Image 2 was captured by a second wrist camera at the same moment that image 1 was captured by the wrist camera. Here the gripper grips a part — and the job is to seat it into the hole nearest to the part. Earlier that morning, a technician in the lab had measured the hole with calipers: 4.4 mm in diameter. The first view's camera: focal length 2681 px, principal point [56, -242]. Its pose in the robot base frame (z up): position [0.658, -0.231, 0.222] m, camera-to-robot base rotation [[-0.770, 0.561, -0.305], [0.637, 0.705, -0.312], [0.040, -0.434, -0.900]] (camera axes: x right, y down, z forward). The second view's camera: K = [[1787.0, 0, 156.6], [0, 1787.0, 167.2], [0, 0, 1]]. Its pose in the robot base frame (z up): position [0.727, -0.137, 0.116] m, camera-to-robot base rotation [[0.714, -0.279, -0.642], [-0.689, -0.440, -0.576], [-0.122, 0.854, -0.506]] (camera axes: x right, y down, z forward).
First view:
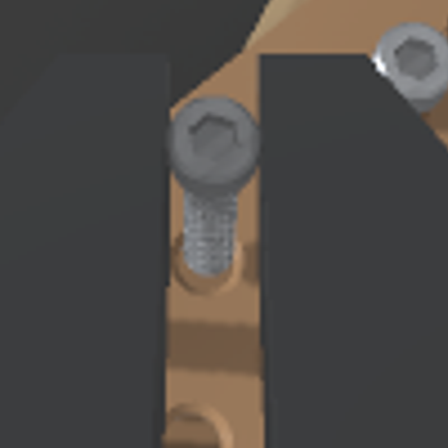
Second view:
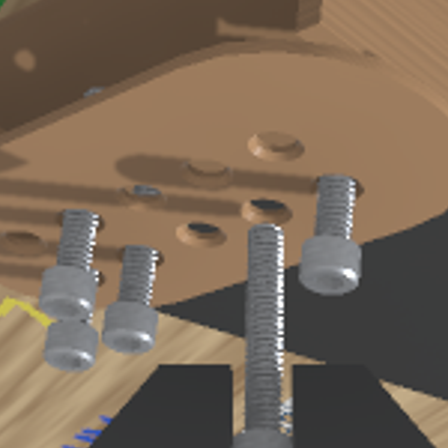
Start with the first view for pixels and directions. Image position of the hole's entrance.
[206, 259]
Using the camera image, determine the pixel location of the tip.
[208, 252]
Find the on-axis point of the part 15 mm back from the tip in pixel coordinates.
[211, 195]
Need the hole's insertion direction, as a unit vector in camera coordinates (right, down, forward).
[-0.04, 0.43, 0.90]
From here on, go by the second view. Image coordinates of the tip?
[265, 231]
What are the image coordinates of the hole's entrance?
[266, 212]
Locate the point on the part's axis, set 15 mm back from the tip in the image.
[263, 355]
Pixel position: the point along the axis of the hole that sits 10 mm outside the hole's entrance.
[258, 293]
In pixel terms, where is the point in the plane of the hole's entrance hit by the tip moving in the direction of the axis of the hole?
[267, 212]
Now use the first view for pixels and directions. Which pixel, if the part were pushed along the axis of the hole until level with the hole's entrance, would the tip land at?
[205, 260]
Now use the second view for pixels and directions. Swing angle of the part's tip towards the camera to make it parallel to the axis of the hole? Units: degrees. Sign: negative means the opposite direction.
0
